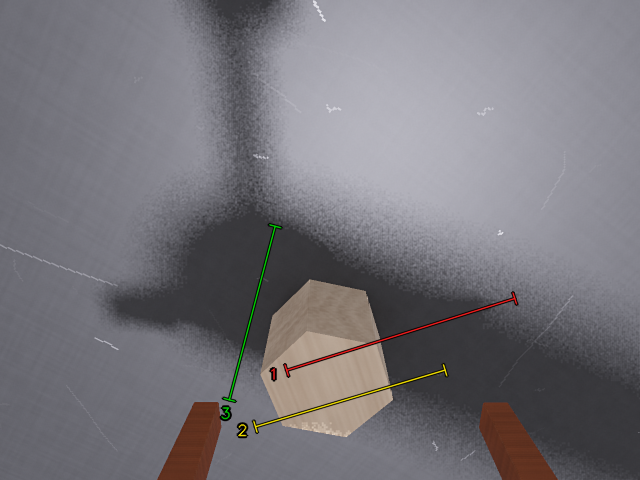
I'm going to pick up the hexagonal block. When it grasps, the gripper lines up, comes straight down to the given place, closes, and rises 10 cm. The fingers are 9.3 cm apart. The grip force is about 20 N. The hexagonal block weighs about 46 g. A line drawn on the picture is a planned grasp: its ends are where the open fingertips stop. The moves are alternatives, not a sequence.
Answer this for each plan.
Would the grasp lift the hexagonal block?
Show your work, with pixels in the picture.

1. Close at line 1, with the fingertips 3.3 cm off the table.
Open fingertips: [286, 370] and [514, 298]
Way in: a finger hits the hexagonal block at [289, 397].
Answer: No

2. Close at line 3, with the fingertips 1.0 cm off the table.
Open fingertips: [229, 399] and [275, 226]
Way in: clear.
Between the pads: nothing. They close 0.3 cm to the side of it.
Answer: No
